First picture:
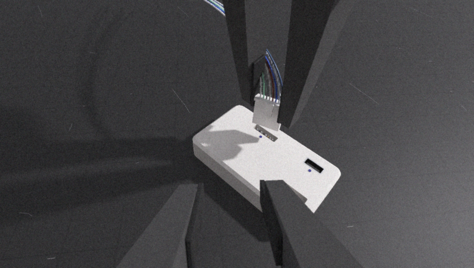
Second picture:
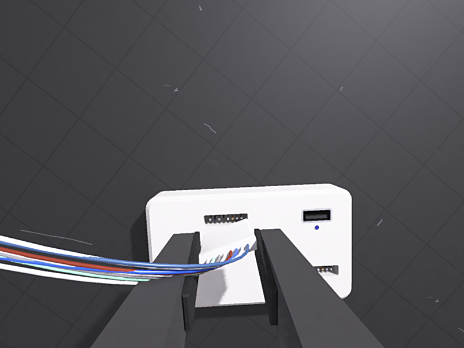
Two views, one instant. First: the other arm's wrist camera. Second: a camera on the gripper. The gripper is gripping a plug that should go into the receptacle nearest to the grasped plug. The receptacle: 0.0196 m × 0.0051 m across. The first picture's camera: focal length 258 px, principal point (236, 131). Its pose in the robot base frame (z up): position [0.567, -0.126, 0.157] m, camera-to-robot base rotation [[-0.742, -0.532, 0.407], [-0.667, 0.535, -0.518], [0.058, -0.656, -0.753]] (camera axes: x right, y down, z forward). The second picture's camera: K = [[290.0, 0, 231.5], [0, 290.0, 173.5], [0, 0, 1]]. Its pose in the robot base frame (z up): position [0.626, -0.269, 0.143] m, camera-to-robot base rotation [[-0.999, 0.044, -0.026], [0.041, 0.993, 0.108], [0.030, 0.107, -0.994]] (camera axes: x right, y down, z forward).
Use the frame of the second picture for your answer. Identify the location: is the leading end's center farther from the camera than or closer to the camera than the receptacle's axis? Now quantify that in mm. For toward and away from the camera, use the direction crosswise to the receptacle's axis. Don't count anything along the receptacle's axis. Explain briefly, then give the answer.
The second picture: leading end at (227, 231), receptacle at (225, 219)
The first picture: leading end at (265, 125), receptacle at (265, 132)
Let g be the gap along the axis, d the offset away from the second picture's camera, and s the offset to the right in the second picture
s ≈ 0.3 mm
In the second picture it looks 4.6 mm out along the axis: 0.26 g + 0.97 d = 4.6
In the first picture it looks 5.2 mm out along the axis: 0.67 g - 0.65 d - 0.36 s = 5.2
Solving: g = 9.9 mm, d = 2.1 mm
=> Farther, 2.1 mm
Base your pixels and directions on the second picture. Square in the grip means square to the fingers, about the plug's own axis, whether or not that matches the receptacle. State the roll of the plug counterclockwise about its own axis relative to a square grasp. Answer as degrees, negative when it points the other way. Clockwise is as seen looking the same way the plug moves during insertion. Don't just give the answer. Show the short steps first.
Across its leading end, its midline runs from (205, 239) to (248, 223)
Square in the fingers, that would run from (203, 232) to (250, 230)
So it's rolled about 19° counterclockwise
=> 19
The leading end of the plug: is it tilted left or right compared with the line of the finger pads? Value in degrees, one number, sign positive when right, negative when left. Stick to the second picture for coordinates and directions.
0
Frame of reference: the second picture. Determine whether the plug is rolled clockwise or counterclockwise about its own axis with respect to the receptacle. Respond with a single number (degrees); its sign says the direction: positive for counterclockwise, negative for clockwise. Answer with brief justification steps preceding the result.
Across its leading end, its midline runs from (205, 239) to (248, 223)
Matched to the receptacle, that would run from (203, 232) to (250, 230)
So it's rolled about 19° counterclockwise
=> 19
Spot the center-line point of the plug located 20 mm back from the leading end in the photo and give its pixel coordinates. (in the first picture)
(270, 103)
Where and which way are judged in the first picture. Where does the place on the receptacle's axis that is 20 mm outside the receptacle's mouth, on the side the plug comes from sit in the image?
(269, 113)
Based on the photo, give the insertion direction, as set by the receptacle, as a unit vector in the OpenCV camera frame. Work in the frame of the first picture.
[-0.06, 0.66, 0.75]
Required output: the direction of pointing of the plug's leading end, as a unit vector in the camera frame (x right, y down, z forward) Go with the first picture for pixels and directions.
[-0.06, 0.65, 0.75]
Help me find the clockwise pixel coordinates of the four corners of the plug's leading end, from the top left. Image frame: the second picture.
(203, 234), (246, 218), (250, 228), (207, 244)
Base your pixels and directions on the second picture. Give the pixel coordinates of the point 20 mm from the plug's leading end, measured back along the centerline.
(227, 249)
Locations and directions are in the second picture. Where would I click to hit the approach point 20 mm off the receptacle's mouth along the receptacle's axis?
(226, 234)
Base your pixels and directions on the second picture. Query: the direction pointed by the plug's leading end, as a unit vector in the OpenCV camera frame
[-0.03, -0.11, 0.99]
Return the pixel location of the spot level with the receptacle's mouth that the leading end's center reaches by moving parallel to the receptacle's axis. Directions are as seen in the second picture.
(226, 224)
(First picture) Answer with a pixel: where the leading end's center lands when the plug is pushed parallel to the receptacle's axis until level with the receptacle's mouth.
(263, 134)
